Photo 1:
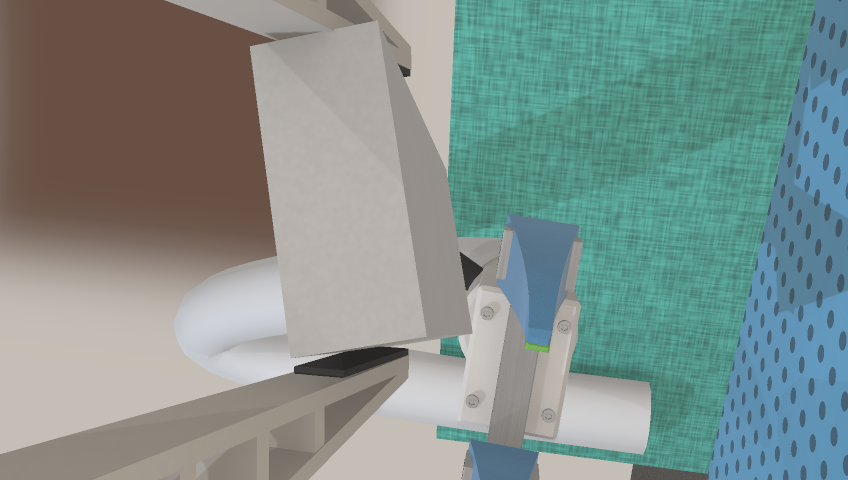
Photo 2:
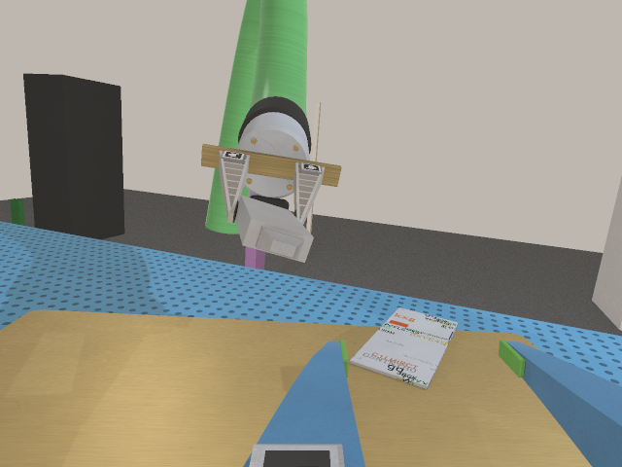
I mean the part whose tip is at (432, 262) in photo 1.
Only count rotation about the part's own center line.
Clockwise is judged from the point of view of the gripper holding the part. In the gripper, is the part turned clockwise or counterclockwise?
Counterclockwise
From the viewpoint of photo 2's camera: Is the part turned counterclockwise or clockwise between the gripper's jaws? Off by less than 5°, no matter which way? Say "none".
Clockwise
